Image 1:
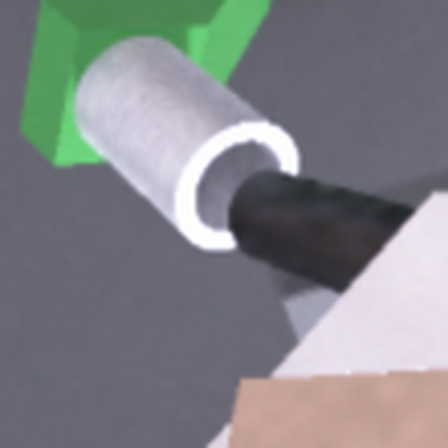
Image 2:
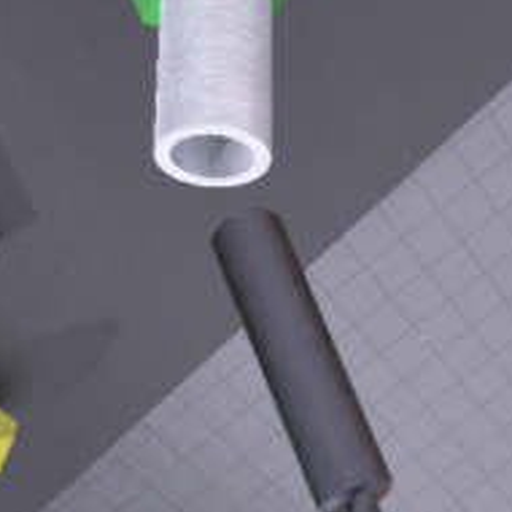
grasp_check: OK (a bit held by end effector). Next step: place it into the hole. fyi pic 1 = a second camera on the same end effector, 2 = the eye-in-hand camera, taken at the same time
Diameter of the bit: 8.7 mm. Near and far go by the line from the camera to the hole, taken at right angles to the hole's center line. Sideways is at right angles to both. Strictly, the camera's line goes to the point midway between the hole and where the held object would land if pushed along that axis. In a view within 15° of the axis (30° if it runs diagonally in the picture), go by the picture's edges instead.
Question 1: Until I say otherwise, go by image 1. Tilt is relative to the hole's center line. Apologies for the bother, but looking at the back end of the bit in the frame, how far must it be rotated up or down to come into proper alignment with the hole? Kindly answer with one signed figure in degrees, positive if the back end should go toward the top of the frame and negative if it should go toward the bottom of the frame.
-9°
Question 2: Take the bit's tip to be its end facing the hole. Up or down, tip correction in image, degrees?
Up 9°
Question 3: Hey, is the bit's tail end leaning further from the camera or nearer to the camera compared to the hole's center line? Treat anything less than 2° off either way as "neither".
nearer
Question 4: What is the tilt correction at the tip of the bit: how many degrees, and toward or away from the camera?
19° toward the camera
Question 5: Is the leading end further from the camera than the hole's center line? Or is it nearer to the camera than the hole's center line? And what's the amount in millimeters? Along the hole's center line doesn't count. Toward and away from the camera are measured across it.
nearer, 5.0 mm
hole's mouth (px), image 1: x=238, y=186
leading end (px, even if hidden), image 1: x=266, y=213
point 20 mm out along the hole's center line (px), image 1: x=349, y=282
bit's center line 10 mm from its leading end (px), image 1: x=314, y=230
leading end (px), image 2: x=243, y=226
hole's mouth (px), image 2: x=212, y=157
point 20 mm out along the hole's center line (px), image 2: x=209, y=309
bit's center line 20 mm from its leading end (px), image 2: x=306, y=376
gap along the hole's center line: 10.8 mm
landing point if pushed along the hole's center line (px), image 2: x=245, y=144
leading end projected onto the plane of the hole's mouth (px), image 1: x=208, y=163
